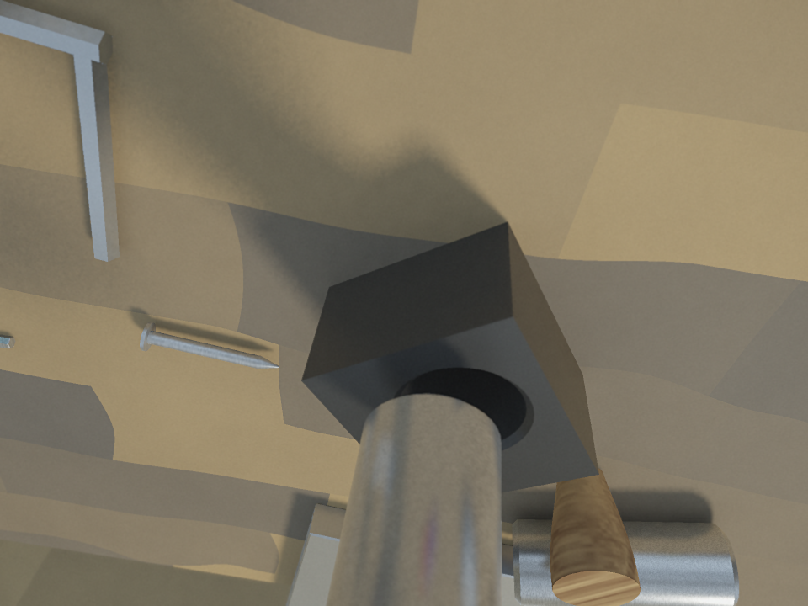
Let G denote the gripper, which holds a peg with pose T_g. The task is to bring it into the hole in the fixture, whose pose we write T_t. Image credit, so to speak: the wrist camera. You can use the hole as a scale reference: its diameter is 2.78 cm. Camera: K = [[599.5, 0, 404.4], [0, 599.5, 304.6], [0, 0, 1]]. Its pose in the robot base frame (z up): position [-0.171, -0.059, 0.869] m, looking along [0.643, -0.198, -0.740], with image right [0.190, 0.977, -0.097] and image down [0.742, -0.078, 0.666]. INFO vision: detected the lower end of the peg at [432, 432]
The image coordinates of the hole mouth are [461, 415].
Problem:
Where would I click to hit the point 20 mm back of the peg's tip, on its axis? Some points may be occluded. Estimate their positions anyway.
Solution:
[422, 523]
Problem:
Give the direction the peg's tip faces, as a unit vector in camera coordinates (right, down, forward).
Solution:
[0.12, -0.65, 0.75]
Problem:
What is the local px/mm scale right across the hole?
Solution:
4.6
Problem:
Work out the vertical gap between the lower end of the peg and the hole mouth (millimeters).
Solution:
8.6
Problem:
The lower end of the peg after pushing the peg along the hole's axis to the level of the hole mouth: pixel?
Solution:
[434, 398]
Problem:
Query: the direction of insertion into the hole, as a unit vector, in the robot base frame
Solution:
[0.00, 0.00, -1.00]
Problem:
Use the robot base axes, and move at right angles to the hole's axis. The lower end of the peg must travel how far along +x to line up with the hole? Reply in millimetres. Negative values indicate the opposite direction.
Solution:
+6.0
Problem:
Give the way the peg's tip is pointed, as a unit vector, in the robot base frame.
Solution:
[0.02, 0.02, -1.00]
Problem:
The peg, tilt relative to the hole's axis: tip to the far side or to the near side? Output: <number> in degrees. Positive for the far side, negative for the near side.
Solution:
+1
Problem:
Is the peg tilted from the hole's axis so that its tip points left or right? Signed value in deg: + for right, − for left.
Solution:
+1
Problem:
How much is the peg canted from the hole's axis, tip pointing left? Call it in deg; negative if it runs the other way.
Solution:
-1
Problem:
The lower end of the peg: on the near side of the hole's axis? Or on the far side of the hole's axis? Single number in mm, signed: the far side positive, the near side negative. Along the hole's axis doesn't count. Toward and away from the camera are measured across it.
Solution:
-5.1
